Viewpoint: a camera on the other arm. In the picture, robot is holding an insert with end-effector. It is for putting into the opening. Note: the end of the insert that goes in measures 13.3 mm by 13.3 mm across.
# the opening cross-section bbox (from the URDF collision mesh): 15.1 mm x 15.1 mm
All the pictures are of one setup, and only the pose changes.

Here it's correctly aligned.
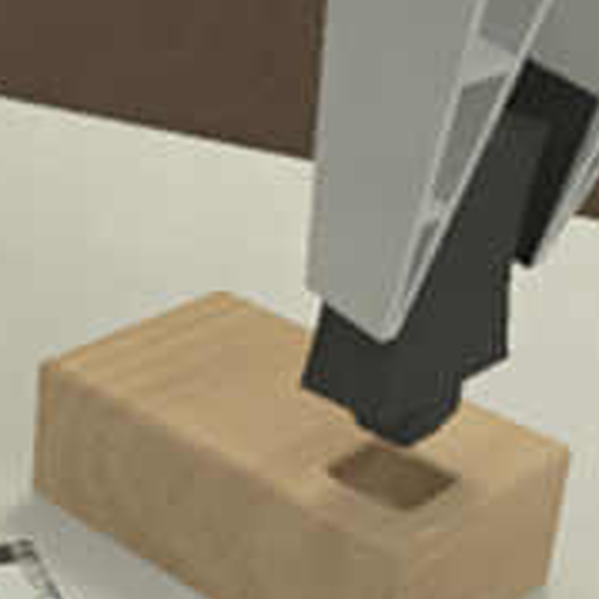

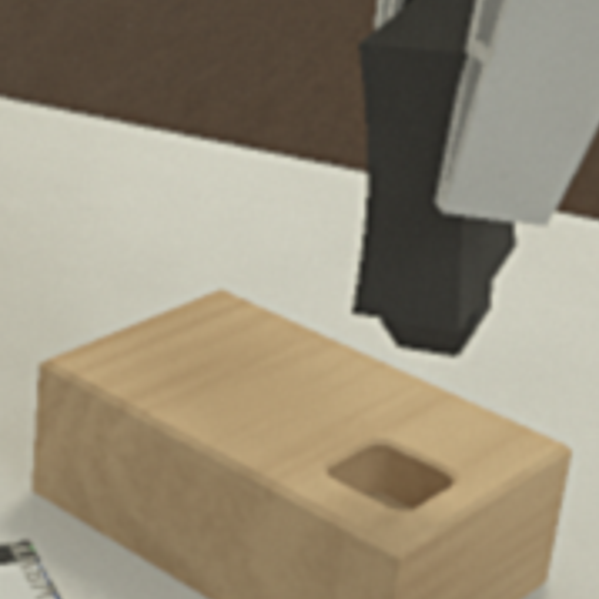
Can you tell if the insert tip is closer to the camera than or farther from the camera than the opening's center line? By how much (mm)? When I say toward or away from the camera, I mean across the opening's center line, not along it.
closer, 4.6 mm

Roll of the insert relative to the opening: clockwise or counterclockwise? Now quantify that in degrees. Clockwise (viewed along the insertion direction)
counterclockwise, 19°

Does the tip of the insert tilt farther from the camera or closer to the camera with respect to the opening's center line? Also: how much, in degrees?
closer, 1°

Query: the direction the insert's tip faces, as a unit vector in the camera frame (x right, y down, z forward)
[0.03, 0.94, 0.35]
